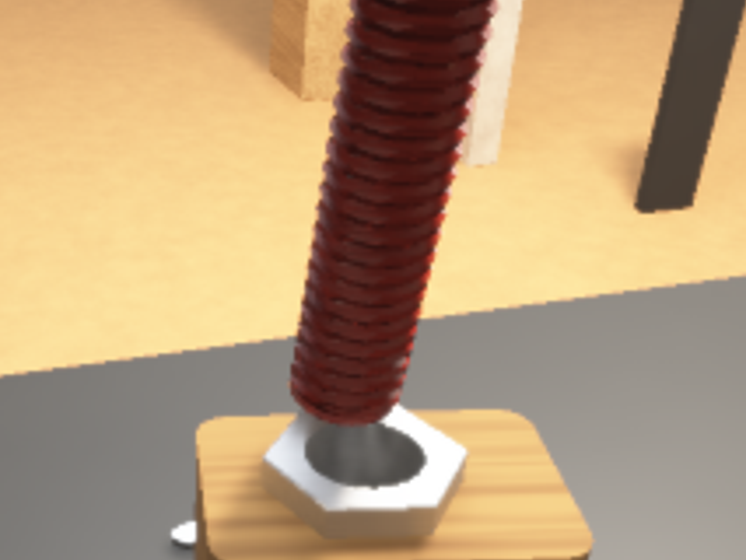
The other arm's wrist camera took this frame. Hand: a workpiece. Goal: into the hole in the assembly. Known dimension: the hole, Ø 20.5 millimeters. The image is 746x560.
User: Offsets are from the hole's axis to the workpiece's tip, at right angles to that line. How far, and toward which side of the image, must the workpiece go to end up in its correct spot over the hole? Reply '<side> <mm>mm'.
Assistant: right 4.8mm
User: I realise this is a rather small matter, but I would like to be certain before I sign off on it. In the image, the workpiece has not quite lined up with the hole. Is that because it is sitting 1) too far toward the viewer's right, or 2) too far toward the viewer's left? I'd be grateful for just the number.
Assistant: 2
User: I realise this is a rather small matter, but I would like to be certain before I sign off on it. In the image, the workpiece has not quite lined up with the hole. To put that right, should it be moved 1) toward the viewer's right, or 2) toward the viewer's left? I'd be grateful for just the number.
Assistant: 1
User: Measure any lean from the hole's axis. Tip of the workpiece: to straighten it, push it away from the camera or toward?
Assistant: Toward
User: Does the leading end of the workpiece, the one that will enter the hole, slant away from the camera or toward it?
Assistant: away
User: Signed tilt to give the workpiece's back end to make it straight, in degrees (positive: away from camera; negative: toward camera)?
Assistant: +9°
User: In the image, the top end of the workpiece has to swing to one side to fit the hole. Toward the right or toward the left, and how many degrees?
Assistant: Toward the left, 5°
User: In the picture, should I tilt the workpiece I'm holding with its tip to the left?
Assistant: No
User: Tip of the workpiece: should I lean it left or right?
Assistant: Right.
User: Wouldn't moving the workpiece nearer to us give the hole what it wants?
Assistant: Yes
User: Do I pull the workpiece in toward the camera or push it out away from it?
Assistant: Pull it in toward the camera, 12.9 mm.
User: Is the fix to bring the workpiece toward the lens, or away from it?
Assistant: Toward the lens, 12.9 mm.
